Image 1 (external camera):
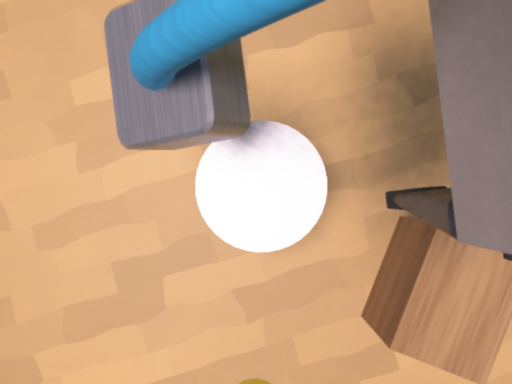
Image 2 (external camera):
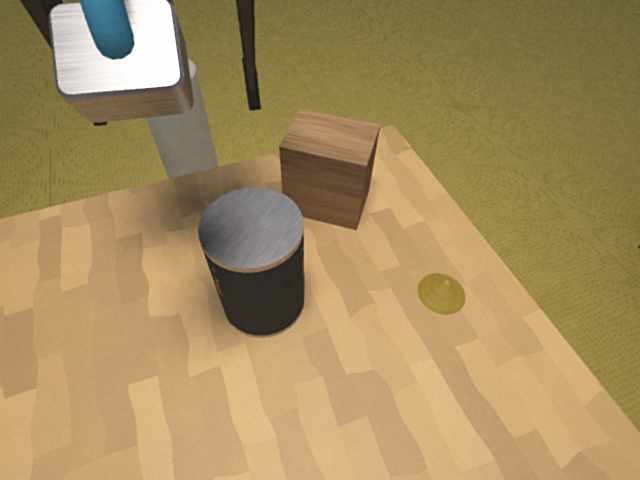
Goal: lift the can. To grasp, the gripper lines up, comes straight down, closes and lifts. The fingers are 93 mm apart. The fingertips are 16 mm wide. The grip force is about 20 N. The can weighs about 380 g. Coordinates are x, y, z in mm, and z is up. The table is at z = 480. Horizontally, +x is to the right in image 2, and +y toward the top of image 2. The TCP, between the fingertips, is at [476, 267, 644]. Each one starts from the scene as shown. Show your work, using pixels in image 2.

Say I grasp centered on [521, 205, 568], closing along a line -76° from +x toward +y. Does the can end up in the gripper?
Open fingertips: [241, 203] and [258, 302]
Their height above the table: 88 mm
Way in: clear.
The fingers overlap it by 22 mm from their tips.
Width at the pads: 73 mm
Once gripped, the pads press on it head-on.
Weight: about 380 g
Center of mass: [258, 267], 5 mm horizontally from the middle of where it's gripped
The pads can hold that.
Answer: Yes.

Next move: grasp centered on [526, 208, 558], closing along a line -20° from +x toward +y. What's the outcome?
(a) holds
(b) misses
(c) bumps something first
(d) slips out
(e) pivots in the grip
Open fingertips: [204, 235] and [314, 271]
Their height above the table: 78 mm
Way in: clear.
The fingers overlap it by 32 mm from their tips.
Width at the pads: 73 mm
Once gripped, the pads press on it head-on.
Weight: about 380 g
Center of mass: [258, 267], 2 mm horizontally from the middle of where it's gripped
The pads can hold that.
Answer: a

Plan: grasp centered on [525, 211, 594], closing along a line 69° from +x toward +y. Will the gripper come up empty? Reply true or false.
Open fingertips: [218, 271] and [278, 176]
Their height above the table: 114 mm
Way in: clear.
Between the pads: nothing. They close 4 mm short of it.
Answer: true

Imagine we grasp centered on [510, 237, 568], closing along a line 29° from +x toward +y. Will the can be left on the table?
Open fingertips: [181, 237] and [291, 195]
Their height above the table: 88 mm
Way in: clear.
The fingers overlap it by 22 mm from their tips.
They meet a corner or a slope.
That's too steep for friction to hold.
Answer: Yes.

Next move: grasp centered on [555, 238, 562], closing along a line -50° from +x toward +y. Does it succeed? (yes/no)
Open fingertips: [263, 188] and [334, 256]
Their height above the table: 82 mm
Way in: clear.
The fingers overlap it by 28 mm from their tips.
They meet a corner or a slope.
That's too steep for friction to hold.
Answer: no

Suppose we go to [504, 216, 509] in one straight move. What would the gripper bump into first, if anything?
Path of the gripper's tip: [180, 109] to [238, 277]
Height above the table: 164 mm to 29 mm
After 64 mm, a finger hits the can at [271, 189].
Answer: The can
